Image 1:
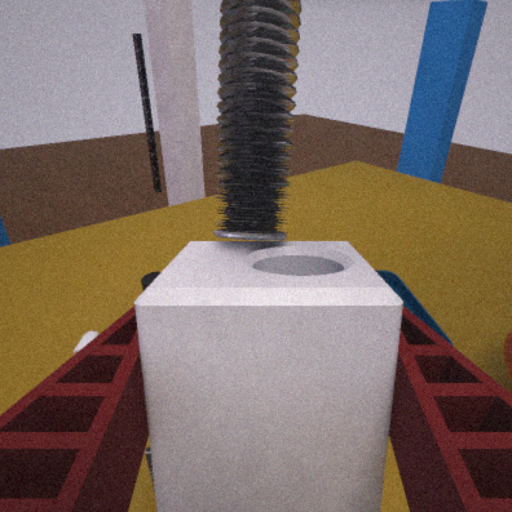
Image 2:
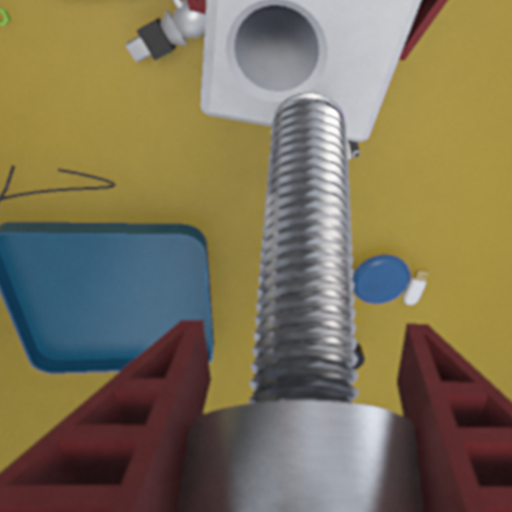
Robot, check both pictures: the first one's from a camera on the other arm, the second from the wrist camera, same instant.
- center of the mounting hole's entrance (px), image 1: (298, 258)
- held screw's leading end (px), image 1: (250, 237)
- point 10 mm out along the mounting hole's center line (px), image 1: (299, 214)
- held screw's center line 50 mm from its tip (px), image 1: (259, 34)
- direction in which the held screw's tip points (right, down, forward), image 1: [-0.05, 0.99, 0.12]
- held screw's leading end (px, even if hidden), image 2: (309, 122)
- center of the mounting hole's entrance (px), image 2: (277, 54)
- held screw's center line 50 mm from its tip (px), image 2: (306, 281)
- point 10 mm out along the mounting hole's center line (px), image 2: (278, 74)
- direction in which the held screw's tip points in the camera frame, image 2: [0.00, -0.85, 0.53]
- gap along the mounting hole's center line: 1.6 mm
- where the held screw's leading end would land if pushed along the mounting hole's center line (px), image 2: (308, 119)
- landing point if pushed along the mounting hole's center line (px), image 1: (250, 243)

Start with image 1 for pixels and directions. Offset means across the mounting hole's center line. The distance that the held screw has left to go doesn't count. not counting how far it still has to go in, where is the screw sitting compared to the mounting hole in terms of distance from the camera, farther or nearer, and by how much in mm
farther, 15.0 mm

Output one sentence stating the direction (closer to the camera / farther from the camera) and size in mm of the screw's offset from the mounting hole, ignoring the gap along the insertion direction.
The screw is 15.0 mm farther from the camera.

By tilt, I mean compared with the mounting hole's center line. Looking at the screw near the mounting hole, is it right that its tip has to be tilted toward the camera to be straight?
No

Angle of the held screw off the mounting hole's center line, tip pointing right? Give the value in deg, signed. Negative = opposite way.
-2.9

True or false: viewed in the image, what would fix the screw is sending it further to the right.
True

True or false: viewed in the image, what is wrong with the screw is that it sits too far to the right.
False

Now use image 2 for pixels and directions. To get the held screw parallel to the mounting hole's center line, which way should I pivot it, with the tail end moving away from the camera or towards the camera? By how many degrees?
towards, 7.6°

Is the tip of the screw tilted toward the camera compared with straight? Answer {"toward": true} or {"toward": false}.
{"toward": true}
